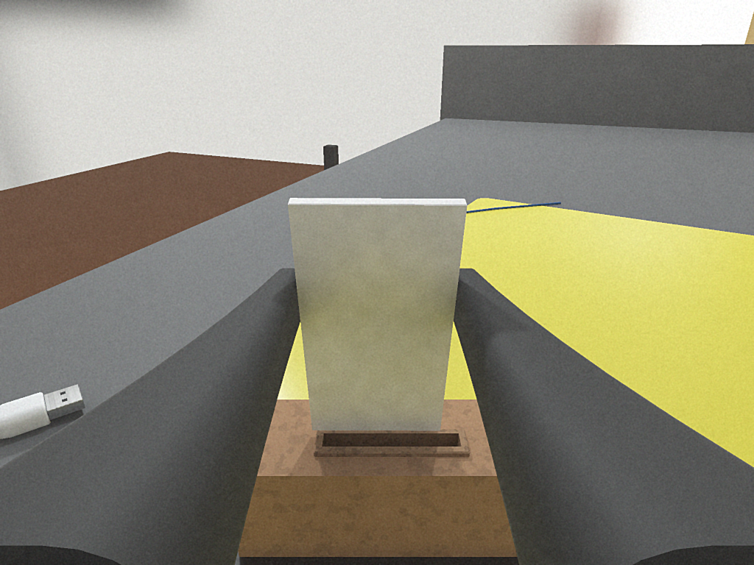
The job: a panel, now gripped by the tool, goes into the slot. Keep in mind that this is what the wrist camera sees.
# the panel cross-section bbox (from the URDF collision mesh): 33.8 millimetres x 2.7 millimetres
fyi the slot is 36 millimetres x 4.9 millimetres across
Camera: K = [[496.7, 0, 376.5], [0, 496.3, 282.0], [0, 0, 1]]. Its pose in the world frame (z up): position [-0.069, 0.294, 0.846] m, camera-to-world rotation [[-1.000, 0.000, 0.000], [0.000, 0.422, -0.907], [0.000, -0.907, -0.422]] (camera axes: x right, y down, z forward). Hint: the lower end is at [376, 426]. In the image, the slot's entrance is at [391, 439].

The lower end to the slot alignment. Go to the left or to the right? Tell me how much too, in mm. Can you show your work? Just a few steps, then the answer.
Lower end at [376, 426], slot at [391, 439]
Gap along the axis ≈ 1.8 mm
Pushed straight in, it lands at [376, 432]
Its miss has a component of 15.2 px to the left
Scale that way ≈ 3.77 px/mm
Offset = 15.2 / 3.77 = 4.0 mm
Final answer: 4.0 mm right
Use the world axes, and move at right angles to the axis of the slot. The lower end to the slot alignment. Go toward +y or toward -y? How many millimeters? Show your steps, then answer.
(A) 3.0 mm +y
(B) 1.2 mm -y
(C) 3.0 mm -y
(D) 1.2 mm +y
Move to the right ≈ 4.0 mm, along [-1.00, 0.02, 0.00]
Move further from the camera ≈ -2.9 mm, along [-0.02, -1.00, 0.00]
y: 4.0 × 0.02 + -2.9 × -1.0 = 3.0 mm
Final answer: A
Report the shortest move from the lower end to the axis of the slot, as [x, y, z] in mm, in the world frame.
[-4.0, 3.0, 0.0]
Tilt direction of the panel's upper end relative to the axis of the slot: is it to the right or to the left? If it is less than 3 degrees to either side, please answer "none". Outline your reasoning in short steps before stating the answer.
Lower end at [376, 426]
50 mm back along its center line: [377, 270]
If it were straight, that would be at [376, 251]
The difference has a component of 1.8 px to the right
At about 4.63 px/mm, that's 1.8 / 4.63 = 0.4 mm
Its upper end leans asin(0.4 / 50) = 0° that way
Final answer: none
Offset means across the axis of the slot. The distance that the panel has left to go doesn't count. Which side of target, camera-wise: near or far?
Far.
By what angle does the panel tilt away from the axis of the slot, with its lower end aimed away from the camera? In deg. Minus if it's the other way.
10
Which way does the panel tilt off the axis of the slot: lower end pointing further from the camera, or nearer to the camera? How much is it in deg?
10 degrees further
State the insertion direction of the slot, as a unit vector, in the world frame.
[0.00, 0.00, -1.00]
